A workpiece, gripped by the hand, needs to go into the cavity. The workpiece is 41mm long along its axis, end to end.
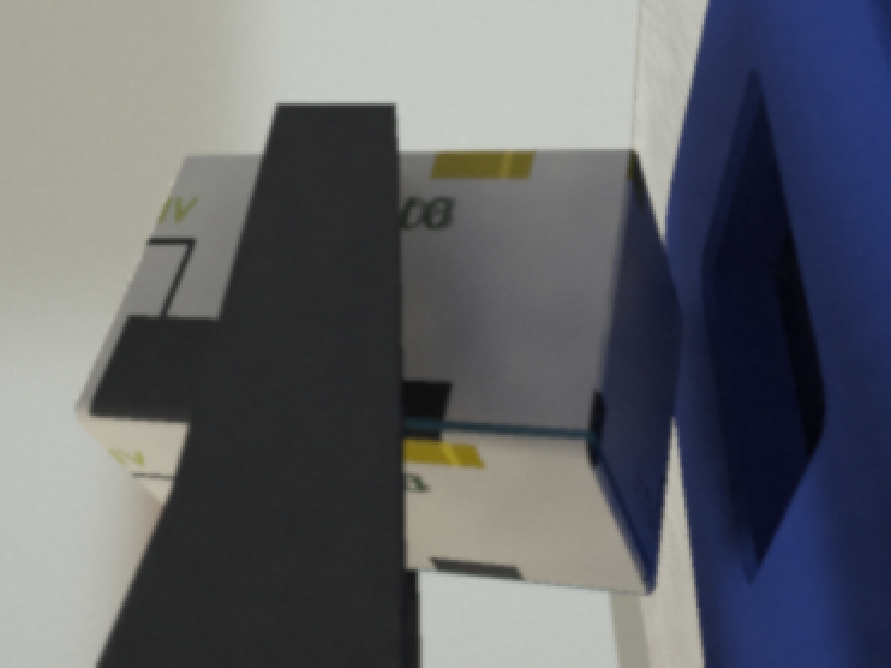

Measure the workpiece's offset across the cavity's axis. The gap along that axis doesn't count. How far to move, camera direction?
6.4 mm toward the camera.
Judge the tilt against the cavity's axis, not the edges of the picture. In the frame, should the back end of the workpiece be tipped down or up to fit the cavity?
down
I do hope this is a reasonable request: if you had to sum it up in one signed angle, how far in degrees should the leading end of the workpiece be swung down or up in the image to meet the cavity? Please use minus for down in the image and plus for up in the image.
+2°
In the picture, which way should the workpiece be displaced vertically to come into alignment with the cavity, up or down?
Up
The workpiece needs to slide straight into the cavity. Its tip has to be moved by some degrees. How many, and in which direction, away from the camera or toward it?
20 degrees, away from the camera.
